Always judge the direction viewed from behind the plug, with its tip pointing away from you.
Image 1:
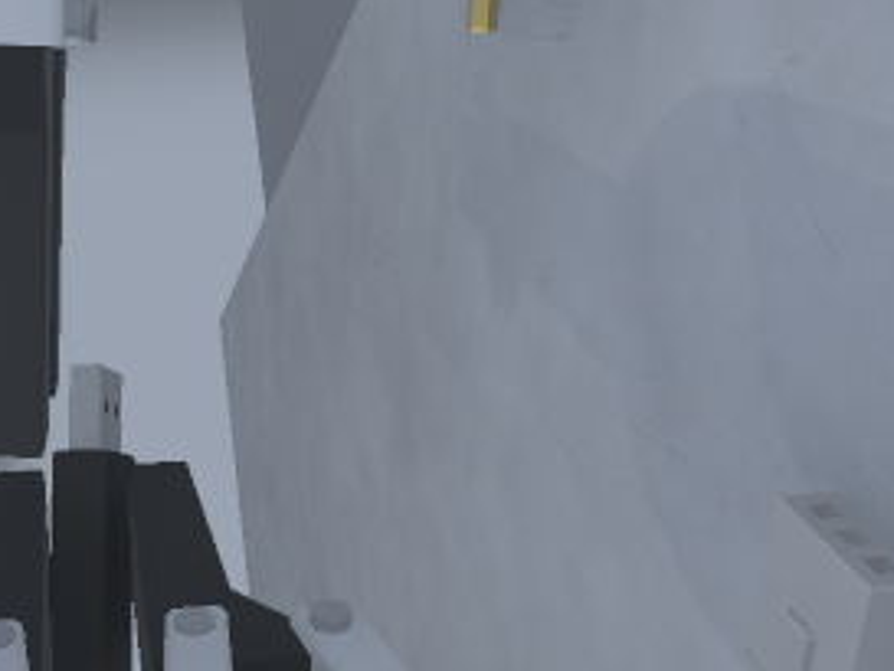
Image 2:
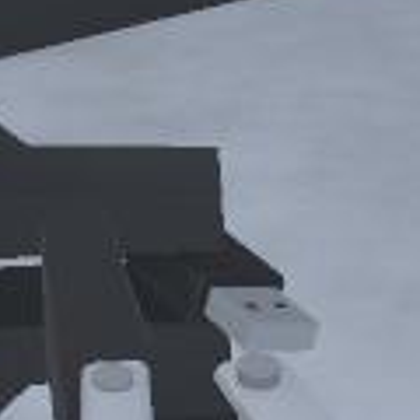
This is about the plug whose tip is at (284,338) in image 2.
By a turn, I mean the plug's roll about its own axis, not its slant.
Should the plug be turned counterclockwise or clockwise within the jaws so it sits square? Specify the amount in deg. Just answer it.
Clockwise, 17 degrees
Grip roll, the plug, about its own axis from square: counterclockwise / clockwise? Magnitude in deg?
Counterclockwise, 17 degrees
